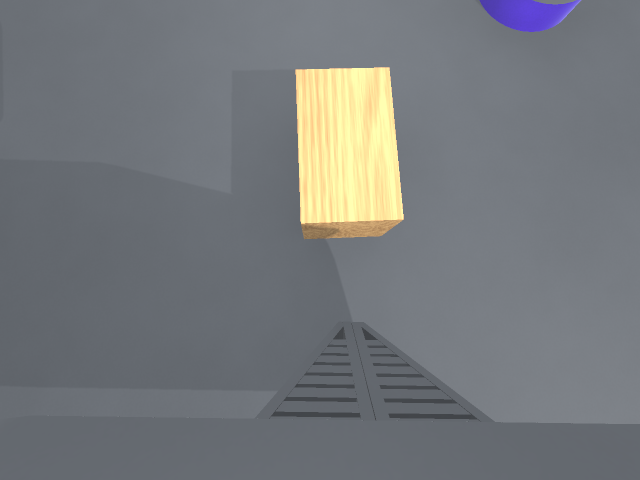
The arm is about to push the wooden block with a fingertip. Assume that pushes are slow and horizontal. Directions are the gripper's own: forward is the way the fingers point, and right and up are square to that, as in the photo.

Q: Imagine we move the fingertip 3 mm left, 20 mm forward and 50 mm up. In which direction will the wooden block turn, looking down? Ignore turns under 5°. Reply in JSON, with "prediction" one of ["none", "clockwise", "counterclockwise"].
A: {"prediction": "none"}

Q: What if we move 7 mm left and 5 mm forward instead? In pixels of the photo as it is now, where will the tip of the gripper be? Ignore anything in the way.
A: [332, 326]

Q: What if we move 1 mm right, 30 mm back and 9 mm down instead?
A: [362, 412]
